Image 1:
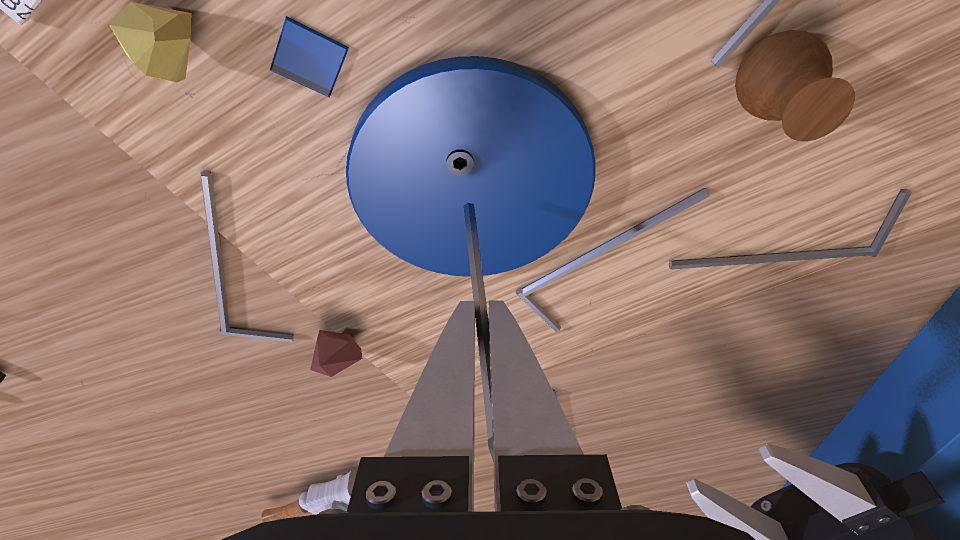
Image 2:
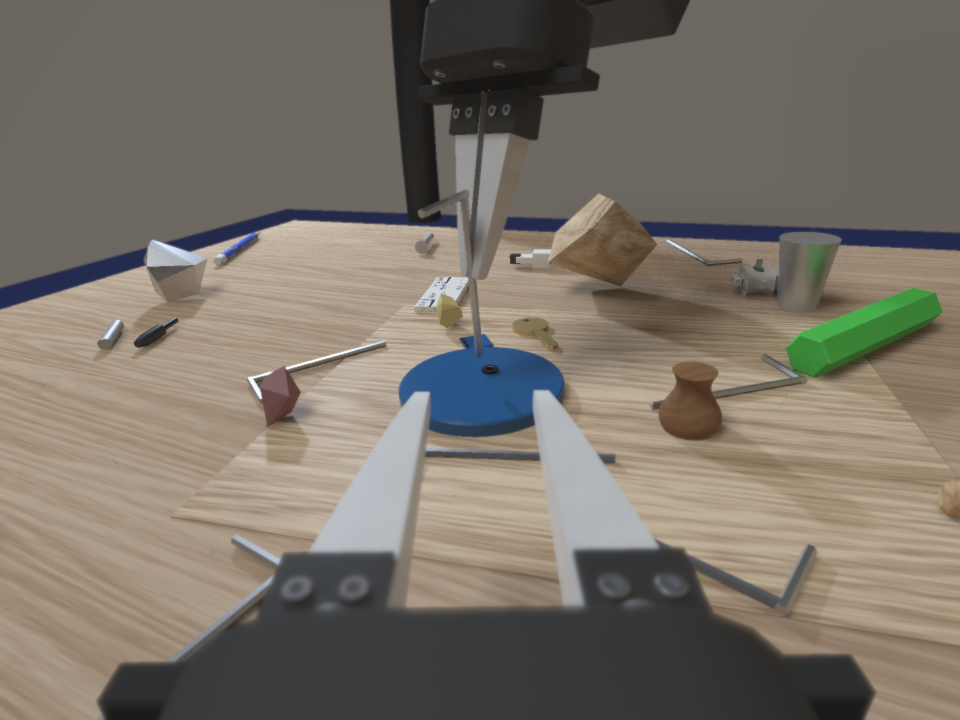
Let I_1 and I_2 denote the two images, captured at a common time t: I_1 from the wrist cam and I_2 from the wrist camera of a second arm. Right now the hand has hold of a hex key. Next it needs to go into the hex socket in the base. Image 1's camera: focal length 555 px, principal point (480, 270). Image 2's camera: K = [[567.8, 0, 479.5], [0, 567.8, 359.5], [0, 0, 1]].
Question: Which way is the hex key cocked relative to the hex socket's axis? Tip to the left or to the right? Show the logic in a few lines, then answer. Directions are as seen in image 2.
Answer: Tip at (479, 356)
50 mm back along its center line: (470, 260)
If it were straight, that would be at (473, 256)
The difference has a component of 3.2 px to the left
At about 2.22 px/mm, that's 3.2 / 2.22 = 1.4 mm
Its rear end leans asin(1.4 / 50) = 2° that way, so its tip points to the right
Answer: Right
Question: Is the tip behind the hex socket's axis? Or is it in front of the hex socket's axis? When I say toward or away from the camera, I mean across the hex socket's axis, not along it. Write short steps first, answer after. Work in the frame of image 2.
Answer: Image 2: tip at (479, 356), hex socket at (489, 368)
Image 1: tip at (469, 206), hex socket at (460, 163)
Let g be the gap along the axis, d the offset away from image 2's camera, and s the offset to the right in image 2
s ≈ -4.8 mm
In image 2 it looks 6.0 mm out along the axis: 0.9 g + 0.44 d = 6.0
In image 1 it looks 13.2 mm out along the axis: 0.52 g - 0.58 d - 0.62 s = 13.2
Solving: g = 10.6 mm, d = -8.1 mm
Answer: In front
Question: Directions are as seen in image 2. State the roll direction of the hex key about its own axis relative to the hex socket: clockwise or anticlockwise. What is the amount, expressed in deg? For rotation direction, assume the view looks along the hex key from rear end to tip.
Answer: Anticlockwise, 5°
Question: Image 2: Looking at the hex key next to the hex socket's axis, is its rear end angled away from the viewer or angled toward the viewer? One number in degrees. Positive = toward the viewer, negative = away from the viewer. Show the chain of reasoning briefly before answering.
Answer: Tip at (479, 356)
50 mm back along its center line: (470, 260)
If it were straight, that would be at (473, 256)
The difference has a component of 3.0 px toward the viewer
At about 0.59 px/mm, that's 3.0 / 0.59 = 5.1 mm
Its rear end leans asin(5.1 / 50) = 6° that way, so its tip points away from the viewer
Answer: 6
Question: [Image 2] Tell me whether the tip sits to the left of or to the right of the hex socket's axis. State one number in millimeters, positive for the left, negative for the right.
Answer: 4.8
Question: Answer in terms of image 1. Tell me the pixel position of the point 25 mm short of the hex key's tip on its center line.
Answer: (475, 264)
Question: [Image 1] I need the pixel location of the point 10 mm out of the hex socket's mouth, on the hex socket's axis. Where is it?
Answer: (460, 181)
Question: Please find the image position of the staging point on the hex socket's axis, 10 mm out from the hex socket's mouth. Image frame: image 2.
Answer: (488, 350)
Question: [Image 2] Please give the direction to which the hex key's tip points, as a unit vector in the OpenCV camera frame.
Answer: [0.08, 0.85, 0.51]
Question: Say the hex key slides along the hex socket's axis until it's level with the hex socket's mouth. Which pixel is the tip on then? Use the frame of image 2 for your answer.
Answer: (480, 375)
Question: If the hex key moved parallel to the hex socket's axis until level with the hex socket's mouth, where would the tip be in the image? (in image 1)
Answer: (468, 187)
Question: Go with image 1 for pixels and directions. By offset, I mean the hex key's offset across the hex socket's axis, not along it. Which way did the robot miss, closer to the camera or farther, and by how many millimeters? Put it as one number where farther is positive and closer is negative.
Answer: +9.0 mm
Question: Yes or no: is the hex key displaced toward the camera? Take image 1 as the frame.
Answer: No
